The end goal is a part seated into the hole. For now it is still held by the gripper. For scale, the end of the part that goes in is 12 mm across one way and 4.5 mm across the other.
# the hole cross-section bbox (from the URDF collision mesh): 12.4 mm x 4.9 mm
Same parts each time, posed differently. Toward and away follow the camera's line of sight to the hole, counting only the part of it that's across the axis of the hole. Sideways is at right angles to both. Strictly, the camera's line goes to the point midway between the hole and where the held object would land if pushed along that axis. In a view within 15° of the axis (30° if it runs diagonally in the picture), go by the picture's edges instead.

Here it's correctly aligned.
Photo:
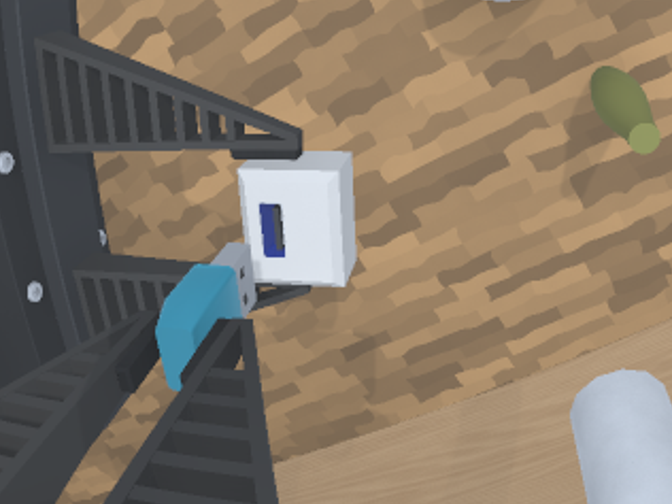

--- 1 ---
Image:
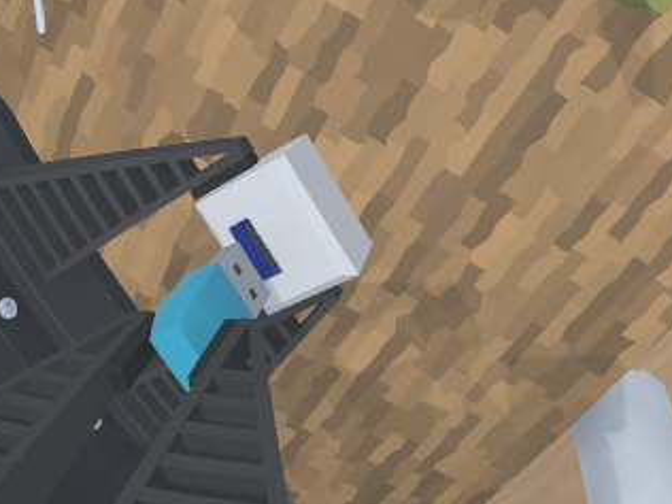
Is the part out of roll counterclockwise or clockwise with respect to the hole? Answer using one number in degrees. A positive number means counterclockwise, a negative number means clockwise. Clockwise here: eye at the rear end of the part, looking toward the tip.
-2

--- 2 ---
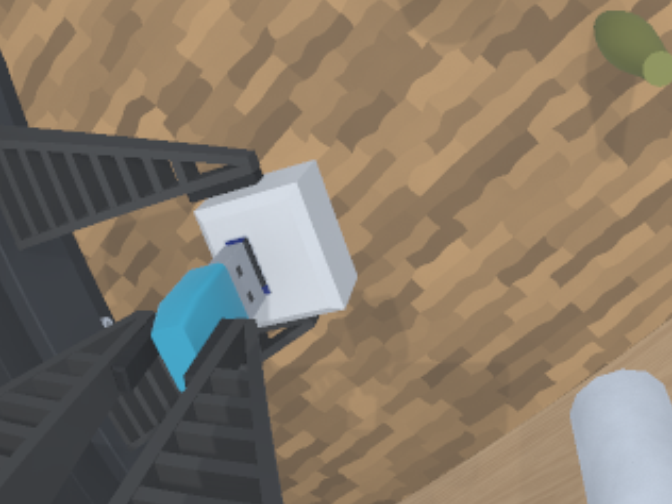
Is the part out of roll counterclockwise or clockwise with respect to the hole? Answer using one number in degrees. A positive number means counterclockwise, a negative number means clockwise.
0

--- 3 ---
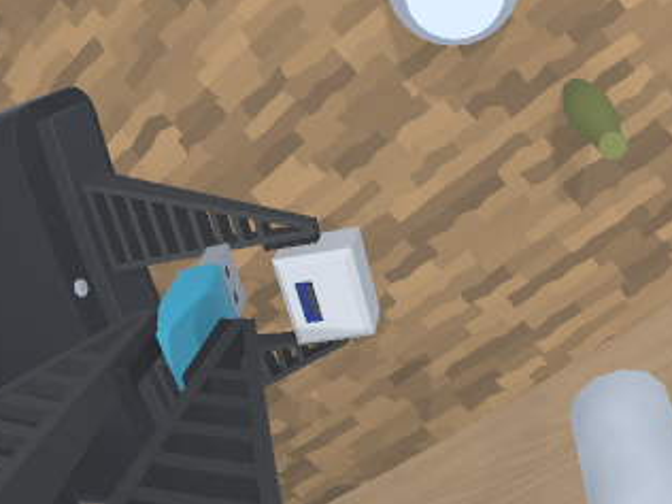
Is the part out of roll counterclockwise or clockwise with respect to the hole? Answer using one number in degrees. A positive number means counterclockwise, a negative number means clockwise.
-1
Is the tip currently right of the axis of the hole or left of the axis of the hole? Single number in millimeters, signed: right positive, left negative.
-19

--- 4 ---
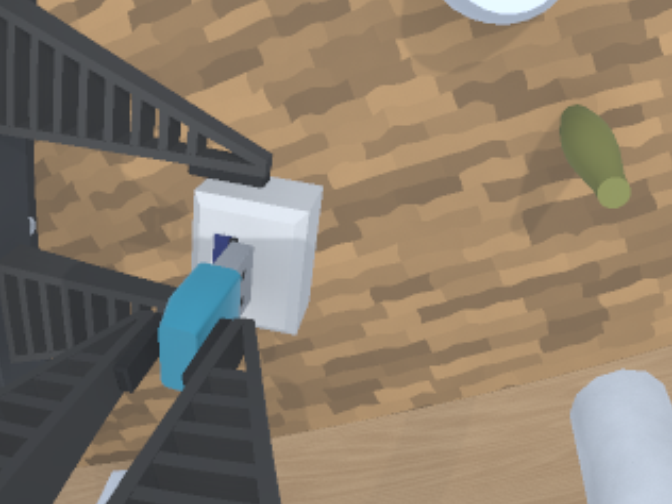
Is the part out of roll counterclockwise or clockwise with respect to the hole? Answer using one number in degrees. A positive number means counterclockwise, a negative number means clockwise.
0
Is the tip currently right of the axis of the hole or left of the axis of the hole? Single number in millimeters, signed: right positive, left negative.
3

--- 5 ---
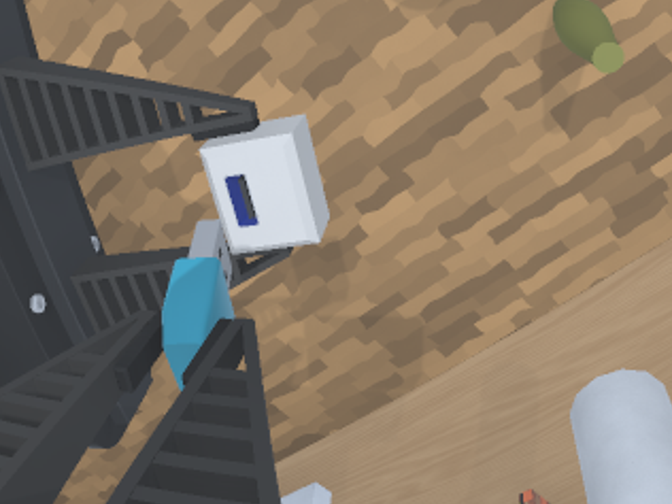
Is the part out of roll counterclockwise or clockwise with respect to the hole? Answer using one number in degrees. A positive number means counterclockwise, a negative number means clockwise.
-9
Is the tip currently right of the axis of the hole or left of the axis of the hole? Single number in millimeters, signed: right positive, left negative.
3

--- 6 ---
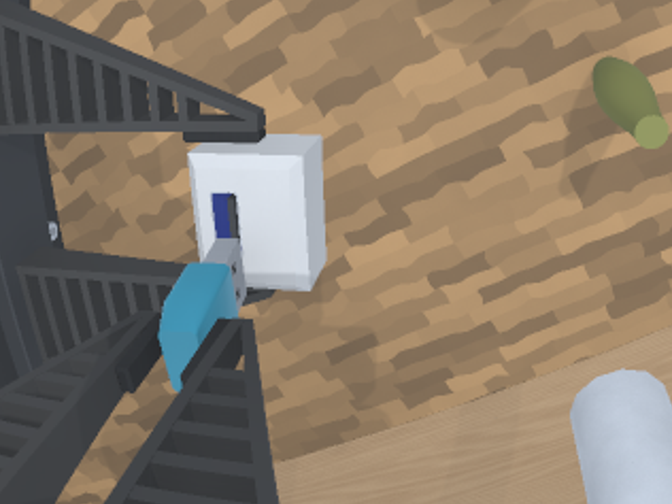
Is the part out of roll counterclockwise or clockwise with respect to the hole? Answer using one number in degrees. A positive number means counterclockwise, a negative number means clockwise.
1
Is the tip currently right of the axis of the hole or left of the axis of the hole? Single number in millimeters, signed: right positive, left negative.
6

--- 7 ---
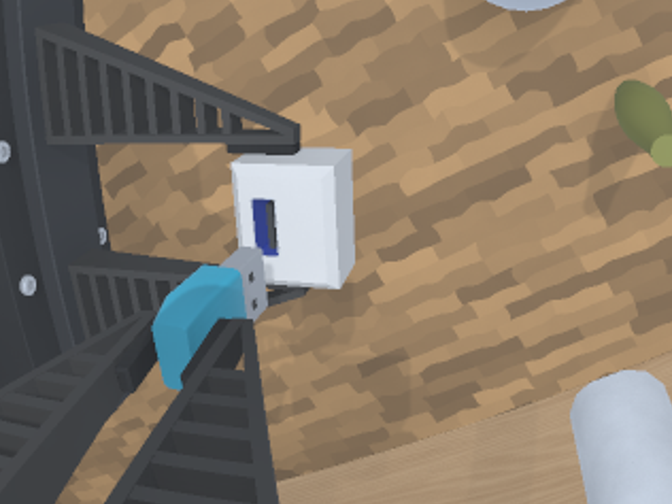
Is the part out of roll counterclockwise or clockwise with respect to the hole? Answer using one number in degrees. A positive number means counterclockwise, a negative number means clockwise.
0
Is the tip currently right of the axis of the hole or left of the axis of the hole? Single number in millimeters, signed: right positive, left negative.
5
